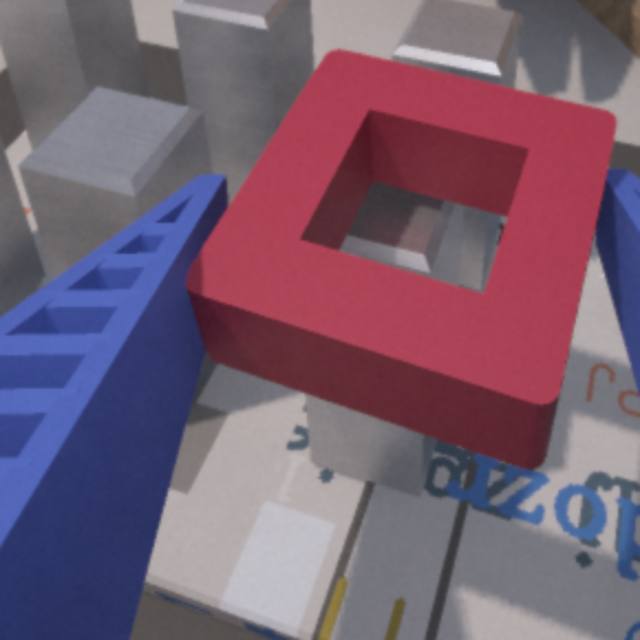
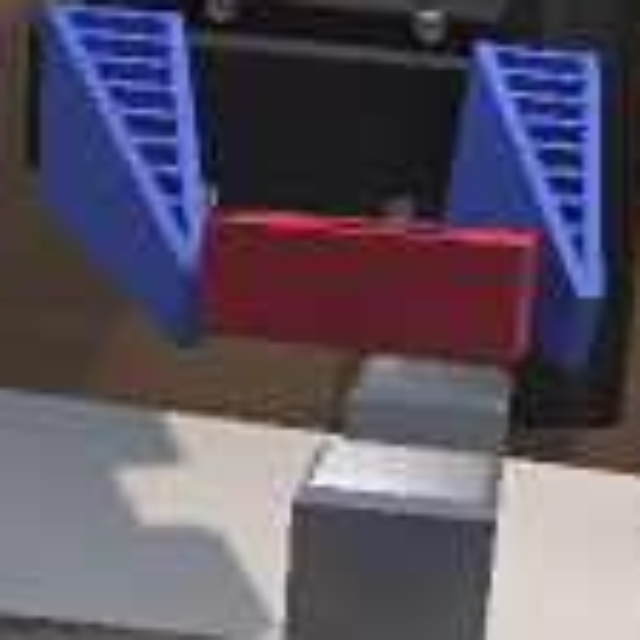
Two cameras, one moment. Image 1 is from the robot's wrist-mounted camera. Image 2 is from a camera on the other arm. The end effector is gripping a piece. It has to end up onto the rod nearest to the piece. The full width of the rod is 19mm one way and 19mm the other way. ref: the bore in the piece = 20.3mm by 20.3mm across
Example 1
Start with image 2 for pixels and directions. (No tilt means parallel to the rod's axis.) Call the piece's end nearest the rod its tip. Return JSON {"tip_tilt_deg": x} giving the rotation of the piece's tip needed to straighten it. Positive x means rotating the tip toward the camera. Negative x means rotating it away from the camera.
{"tip_tilt_deg": -6}
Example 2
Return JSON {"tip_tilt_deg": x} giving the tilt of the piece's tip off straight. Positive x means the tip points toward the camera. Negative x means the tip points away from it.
{"tip_tilt_deg": 6}
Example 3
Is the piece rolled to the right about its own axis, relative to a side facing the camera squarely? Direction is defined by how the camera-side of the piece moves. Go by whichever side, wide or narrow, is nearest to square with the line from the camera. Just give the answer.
no
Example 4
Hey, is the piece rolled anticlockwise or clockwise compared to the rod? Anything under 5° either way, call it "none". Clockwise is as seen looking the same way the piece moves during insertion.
none
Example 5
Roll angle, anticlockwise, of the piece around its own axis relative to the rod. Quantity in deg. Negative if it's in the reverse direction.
-2
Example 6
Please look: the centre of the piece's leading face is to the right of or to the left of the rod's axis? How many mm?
left, 7.8 mm
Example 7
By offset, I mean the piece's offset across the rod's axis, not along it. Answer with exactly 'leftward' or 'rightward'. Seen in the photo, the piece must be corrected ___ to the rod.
rightward
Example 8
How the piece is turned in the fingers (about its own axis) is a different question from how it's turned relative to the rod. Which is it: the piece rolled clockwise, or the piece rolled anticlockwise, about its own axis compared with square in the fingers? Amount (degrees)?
clockwise, 20°
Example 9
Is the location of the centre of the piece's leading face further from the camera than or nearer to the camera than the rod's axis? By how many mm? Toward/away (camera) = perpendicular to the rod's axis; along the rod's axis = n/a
further, 11.9 mm
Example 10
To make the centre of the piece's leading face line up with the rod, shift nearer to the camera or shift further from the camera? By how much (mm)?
nearer, 11.9 mm
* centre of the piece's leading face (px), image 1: [420, 263]
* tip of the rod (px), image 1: [383, 195]
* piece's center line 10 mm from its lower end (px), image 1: [420, 212]
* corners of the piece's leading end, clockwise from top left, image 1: [336, 117], [605, 184], [542, 477], [199, 358]
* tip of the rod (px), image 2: [433, 375]
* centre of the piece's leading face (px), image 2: [374, 334]
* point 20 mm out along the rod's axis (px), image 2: [447, 211]
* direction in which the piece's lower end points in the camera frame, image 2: [-0.08, 0.98, 0.19]
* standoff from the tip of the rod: 2.1 mm
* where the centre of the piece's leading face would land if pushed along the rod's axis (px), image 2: [373, 350]
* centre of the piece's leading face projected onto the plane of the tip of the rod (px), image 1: [420, 275]
